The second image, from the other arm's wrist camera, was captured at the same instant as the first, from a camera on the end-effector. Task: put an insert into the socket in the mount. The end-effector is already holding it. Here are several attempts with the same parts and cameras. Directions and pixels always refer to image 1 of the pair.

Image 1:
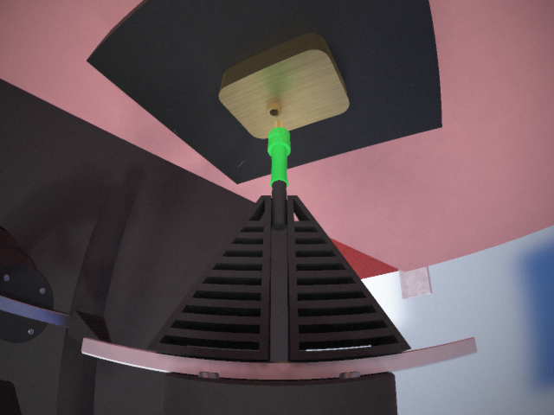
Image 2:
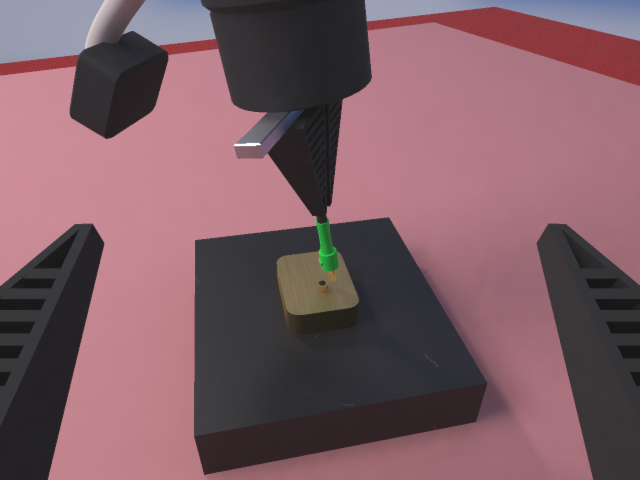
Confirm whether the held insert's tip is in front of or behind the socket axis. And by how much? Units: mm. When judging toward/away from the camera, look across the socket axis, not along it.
6 mm behind
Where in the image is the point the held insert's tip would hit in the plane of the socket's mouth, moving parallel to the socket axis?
[279, 120]

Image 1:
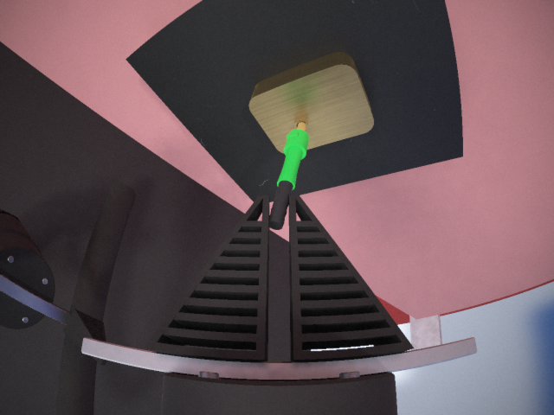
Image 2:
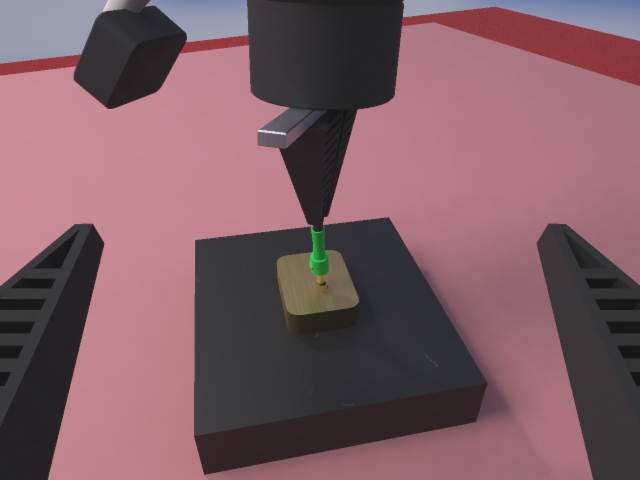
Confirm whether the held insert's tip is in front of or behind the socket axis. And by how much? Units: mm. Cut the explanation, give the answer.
1 mm in front
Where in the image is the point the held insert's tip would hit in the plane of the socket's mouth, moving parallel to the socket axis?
[302, 124]

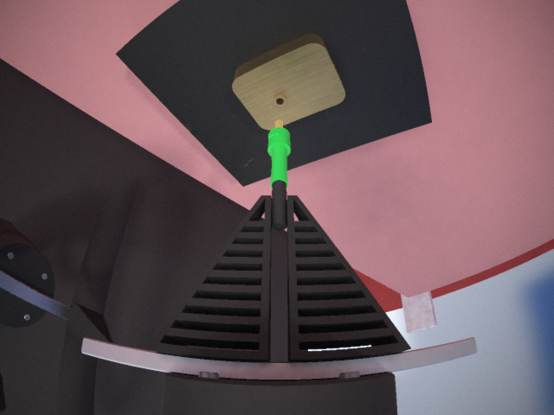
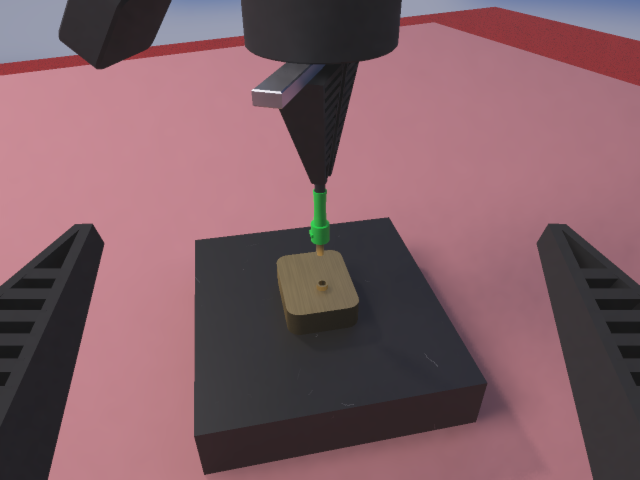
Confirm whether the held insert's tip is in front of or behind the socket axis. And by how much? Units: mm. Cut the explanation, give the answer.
1 mm in front
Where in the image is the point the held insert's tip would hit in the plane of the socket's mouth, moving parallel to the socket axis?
[279, 100]

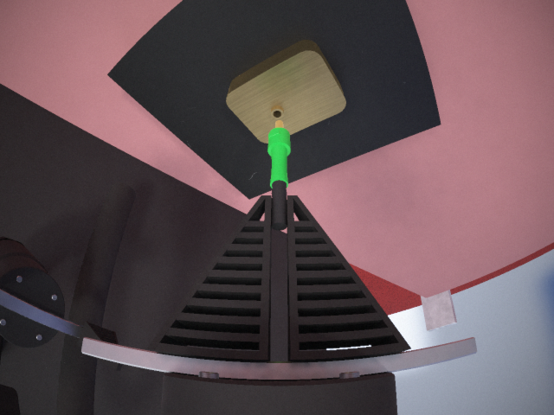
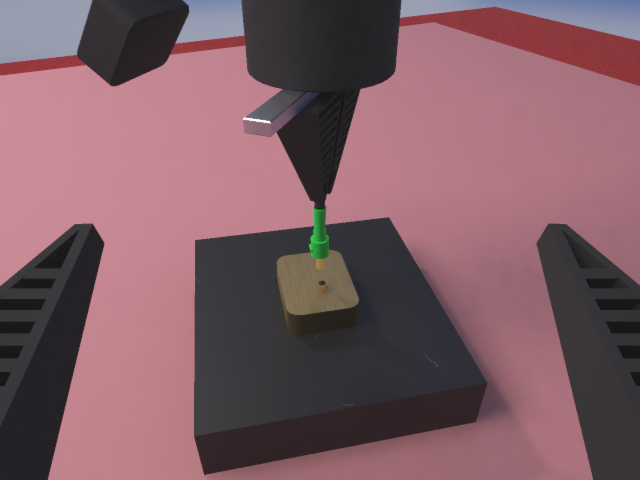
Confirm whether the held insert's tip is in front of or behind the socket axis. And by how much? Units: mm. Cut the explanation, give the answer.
2 mm in front
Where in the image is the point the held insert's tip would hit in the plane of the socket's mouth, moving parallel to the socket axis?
[279, 111]

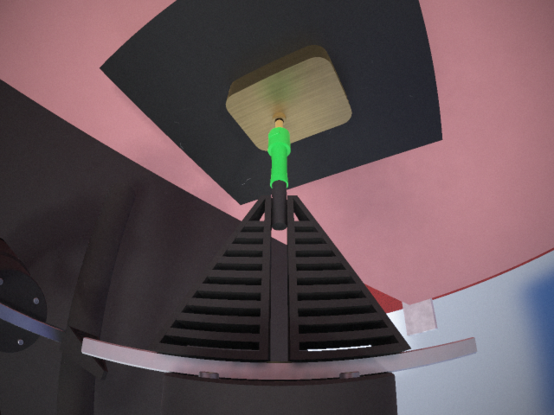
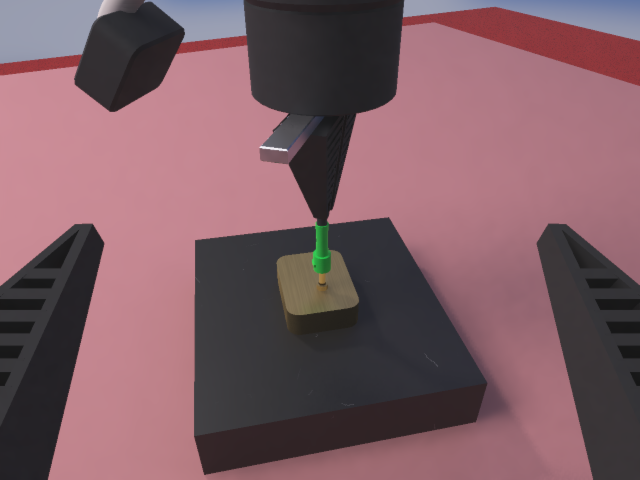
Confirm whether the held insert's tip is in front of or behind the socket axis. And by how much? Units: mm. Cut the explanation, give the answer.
0 mm
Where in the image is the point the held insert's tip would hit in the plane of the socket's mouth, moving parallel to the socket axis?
[279, 121]
